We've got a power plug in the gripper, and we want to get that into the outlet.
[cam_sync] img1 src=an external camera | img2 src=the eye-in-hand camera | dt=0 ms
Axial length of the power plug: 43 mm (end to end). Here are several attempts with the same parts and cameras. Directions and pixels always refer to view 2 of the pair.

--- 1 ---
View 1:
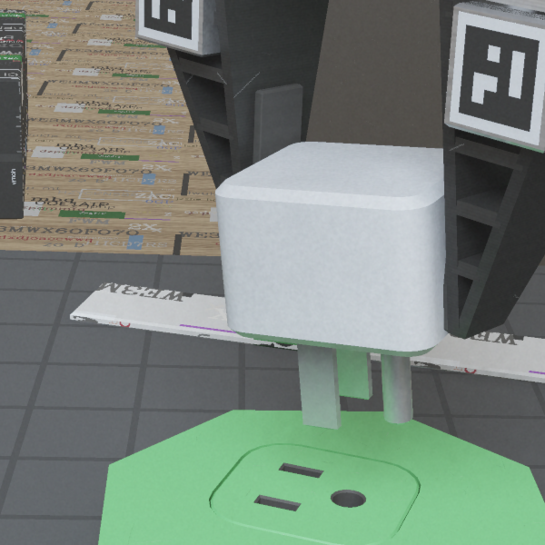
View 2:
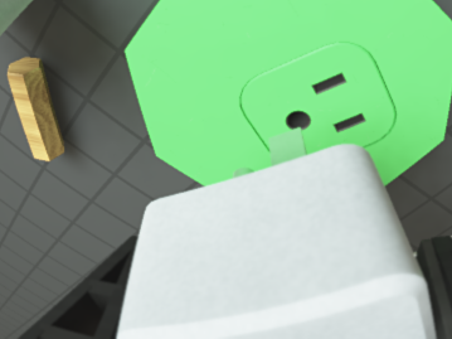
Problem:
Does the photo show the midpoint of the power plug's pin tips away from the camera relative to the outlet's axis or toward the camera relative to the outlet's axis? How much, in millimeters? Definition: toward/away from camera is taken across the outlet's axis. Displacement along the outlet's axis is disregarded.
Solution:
toward, 0.8 mm
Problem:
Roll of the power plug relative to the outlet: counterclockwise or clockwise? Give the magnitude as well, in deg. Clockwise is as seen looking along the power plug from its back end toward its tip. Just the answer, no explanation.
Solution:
clockwise, 7.7°
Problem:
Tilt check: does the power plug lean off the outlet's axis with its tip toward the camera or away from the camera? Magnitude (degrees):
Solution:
away, 3.4°
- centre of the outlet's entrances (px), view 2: (320, 112)
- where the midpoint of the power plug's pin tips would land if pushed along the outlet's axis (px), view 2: (274, 110)
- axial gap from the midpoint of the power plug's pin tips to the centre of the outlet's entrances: 19.4 mm

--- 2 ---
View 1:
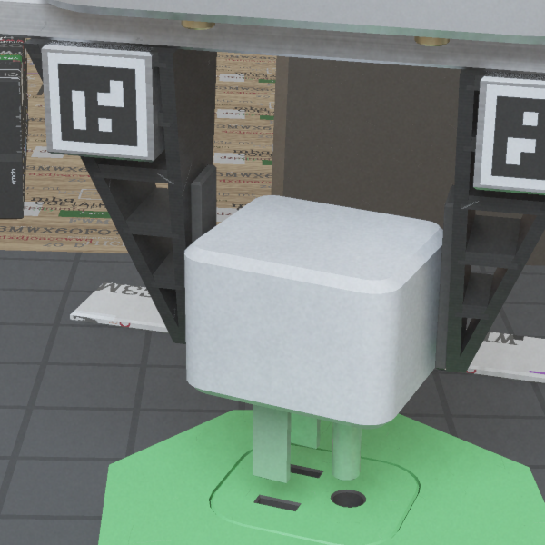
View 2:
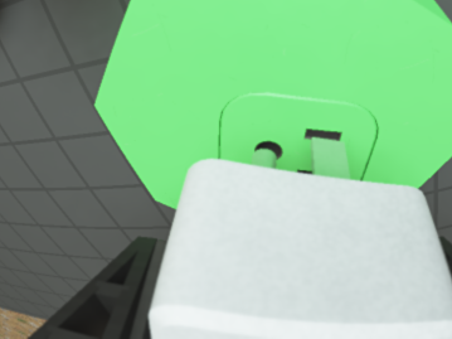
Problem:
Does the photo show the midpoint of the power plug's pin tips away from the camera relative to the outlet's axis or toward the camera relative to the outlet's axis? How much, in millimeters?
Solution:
toward, 5.5 mm
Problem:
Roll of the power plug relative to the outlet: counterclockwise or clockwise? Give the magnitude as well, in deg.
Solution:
clockwise, 4.9°
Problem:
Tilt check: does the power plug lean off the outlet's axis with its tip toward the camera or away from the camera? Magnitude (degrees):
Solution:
away, 2.3°
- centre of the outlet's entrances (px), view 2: (295, 154)
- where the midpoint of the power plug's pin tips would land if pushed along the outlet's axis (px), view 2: (294, 135)
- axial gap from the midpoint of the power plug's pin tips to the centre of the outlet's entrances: 7.8 mm

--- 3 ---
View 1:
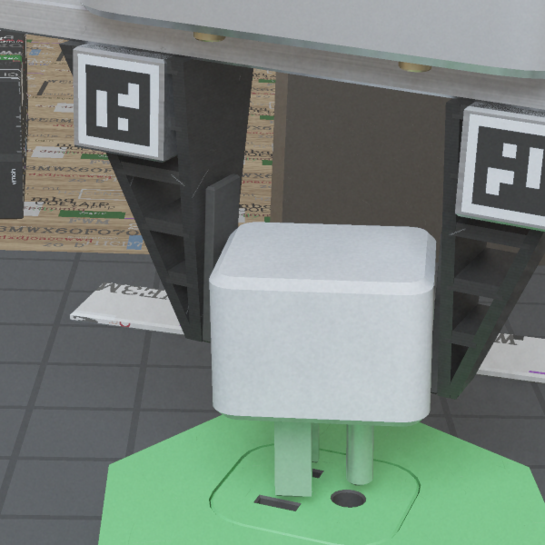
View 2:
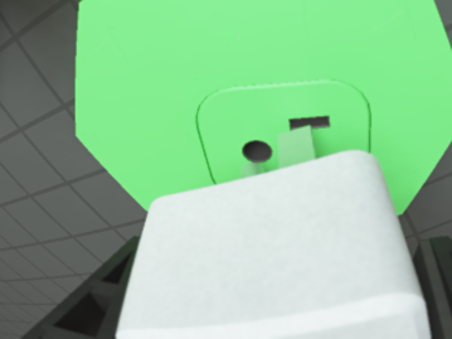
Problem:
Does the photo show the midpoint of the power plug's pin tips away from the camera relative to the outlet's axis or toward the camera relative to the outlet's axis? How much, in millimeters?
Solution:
away, 1.3 mm
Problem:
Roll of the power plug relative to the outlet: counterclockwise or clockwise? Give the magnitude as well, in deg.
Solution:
counterclockwise, 12.8°
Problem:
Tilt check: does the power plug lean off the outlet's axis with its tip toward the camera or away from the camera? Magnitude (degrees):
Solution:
away, 0.9°
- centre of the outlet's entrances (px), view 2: (286, 150)
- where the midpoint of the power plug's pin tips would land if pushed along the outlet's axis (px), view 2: (280, 154)
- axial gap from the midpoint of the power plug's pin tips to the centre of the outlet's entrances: 2.3 mm

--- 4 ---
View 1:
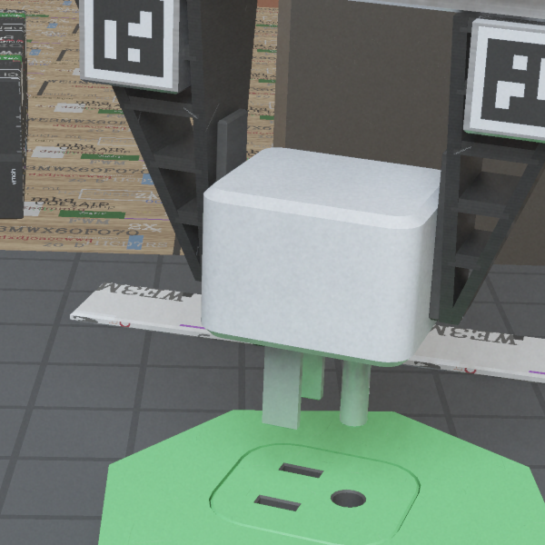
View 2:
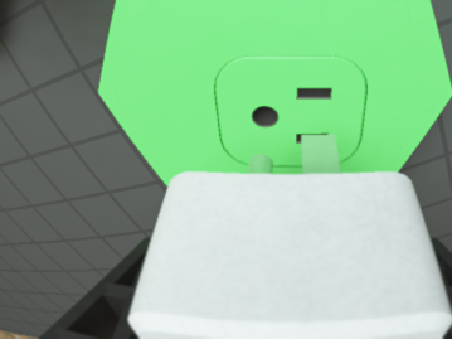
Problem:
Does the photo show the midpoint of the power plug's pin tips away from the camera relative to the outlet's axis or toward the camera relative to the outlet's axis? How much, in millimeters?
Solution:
0.0 mm
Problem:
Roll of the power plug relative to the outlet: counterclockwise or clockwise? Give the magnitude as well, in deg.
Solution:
0.0°
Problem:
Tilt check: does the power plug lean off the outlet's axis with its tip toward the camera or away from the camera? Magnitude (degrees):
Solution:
0.0°
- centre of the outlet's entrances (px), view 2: (290, 117)
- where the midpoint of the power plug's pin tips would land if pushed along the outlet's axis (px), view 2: (290, 117)
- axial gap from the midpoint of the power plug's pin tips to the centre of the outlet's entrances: 14.9 mm

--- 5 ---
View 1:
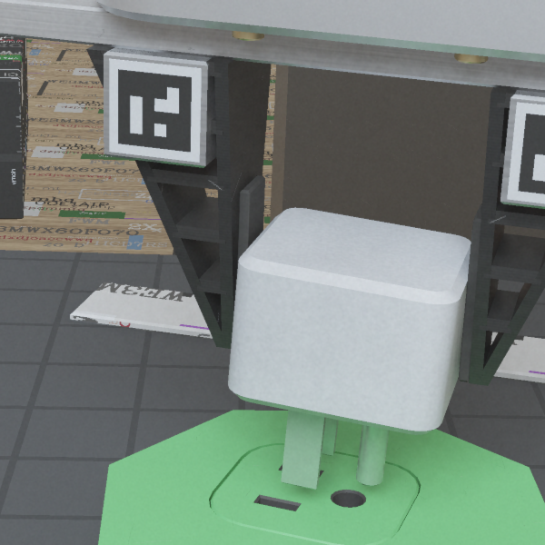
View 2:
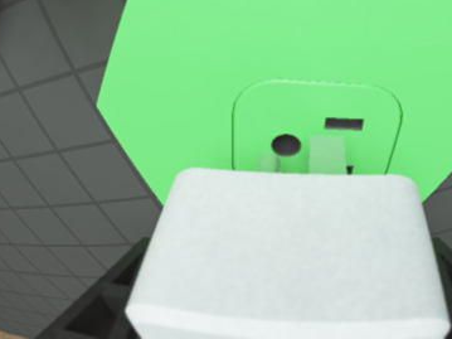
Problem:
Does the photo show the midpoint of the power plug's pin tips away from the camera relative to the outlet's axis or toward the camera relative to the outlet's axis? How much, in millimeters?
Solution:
away, 0.2 mm
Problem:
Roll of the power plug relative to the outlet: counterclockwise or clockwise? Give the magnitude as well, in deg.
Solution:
counterclockwise, 4.7°
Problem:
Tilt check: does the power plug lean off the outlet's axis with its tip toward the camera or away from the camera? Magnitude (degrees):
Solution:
away, 0.4°
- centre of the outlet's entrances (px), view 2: (314, 147)
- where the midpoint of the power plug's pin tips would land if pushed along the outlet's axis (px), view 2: (298, 148)
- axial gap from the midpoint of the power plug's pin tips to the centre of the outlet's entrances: 4.0 mm

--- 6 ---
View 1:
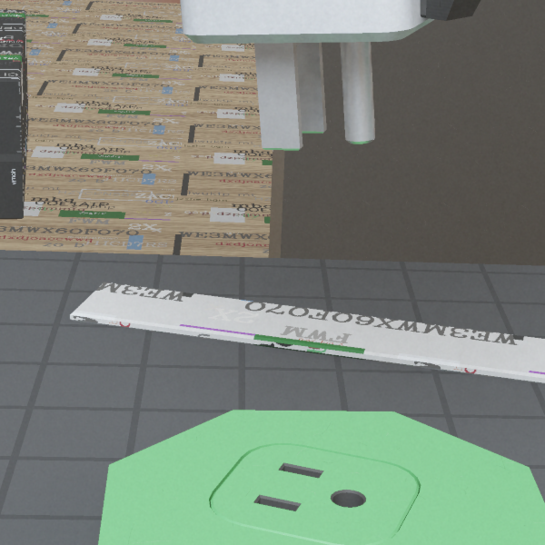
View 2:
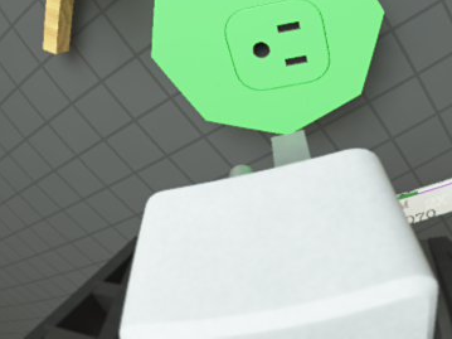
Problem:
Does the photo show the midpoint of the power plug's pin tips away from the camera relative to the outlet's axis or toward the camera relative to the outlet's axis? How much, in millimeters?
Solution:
toward, 1.6 mm
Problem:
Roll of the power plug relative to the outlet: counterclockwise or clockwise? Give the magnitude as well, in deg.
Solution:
counterclockwise, 0.8°
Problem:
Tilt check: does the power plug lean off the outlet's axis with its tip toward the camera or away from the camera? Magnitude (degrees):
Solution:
away, 0.9°
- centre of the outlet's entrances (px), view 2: (277, 47)
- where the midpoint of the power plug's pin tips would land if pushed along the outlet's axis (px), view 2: (281, 43)
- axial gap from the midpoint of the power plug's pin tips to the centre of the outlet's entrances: 64.4 mm
